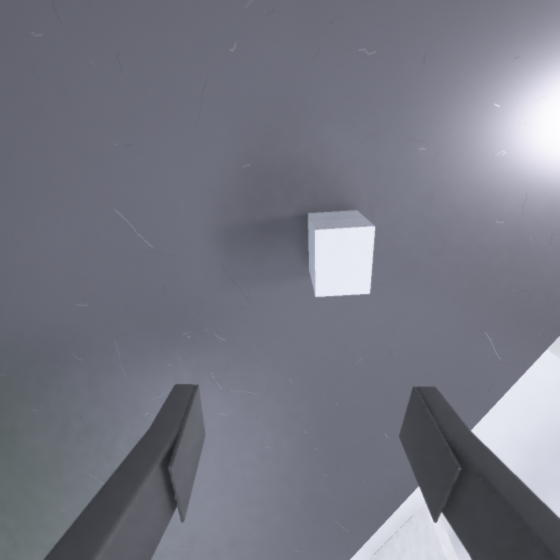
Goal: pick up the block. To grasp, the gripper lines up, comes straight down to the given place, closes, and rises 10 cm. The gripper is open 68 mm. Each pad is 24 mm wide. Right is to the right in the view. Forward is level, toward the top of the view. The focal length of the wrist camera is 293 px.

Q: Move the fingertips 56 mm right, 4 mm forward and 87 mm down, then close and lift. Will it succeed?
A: No.

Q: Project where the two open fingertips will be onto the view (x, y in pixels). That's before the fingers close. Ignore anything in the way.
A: (330, 283) and (443, 285)

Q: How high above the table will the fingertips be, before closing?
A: 11 mm

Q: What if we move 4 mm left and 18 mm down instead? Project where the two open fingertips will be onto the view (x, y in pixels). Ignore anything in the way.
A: (202, 372) and (376, 374)

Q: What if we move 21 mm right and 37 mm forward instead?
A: (261, 317) and (501, 320)

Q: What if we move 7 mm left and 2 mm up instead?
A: (178, 415) and (384, 416)

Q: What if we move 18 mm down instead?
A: (213, 372) and (387, 374)
